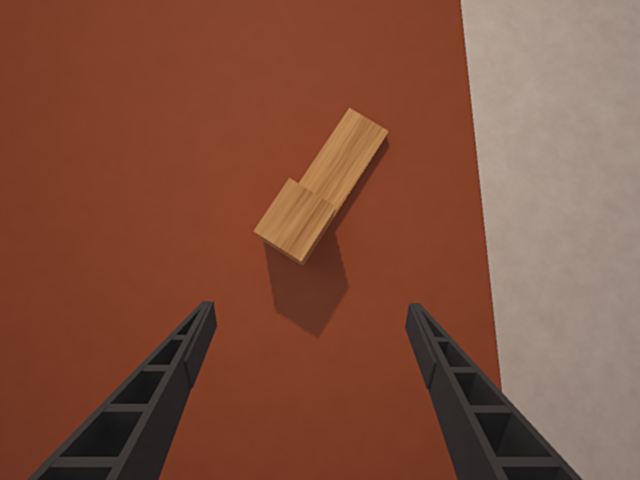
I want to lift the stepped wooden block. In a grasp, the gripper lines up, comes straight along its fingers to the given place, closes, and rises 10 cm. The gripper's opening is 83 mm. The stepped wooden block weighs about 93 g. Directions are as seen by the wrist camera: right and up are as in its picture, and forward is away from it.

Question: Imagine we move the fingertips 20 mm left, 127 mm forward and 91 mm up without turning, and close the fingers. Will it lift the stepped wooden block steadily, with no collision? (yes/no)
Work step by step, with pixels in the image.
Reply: Open fingertips: (240, 167) and (342, 169)
Their height above the table: 44 mm
Way in: clear.
The fingers overlap it by 12 mm from their tips.
They meet a corner or a slope.
That's too steep for friction to hold.
Answer: no

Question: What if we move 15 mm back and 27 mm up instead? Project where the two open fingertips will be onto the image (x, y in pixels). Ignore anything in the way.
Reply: (203, 252) and (416, 254)

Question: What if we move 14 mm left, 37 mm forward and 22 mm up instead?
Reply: (212, 258) and (364, 260)

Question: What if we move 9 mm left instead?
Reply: (195, 313) and (386, 315)

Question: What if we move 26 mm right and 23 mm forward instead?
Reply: (281, 303) and (445, 305)

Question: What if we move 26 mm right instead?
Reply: (274, 313) and (465, 315)

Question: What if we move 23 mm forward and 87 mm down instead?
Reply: (230, 476) and (394, 476)

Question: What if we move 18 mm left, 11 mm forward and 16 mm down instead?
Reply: (184, 341) and (361, 342)

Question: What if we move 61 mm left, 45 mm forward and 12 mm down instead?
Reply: (133, 316) and (279, 317)
